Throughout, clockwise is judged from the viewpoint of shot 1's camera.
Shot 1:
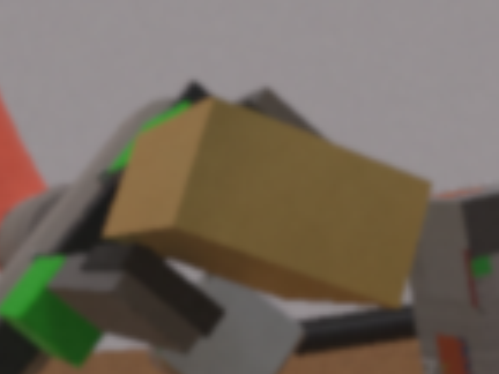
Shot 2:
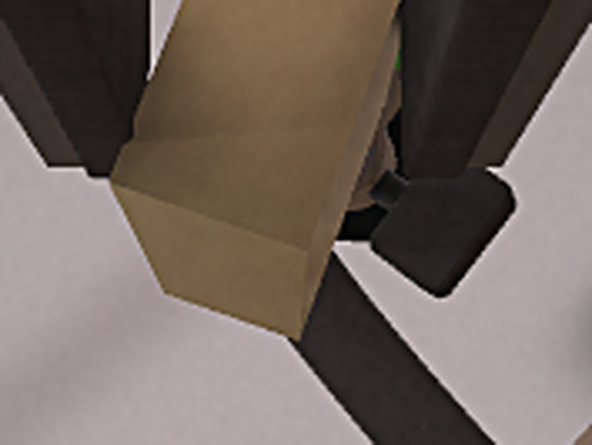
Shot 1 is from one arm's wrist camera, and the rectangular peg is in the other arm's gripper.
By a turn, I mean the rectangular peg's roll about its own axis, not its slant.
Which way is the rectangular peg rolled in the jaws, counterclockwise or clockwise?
Counterclockwise
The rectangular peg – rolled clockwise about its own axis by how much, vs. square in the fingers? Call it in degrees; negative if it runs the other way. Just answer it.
-19.8
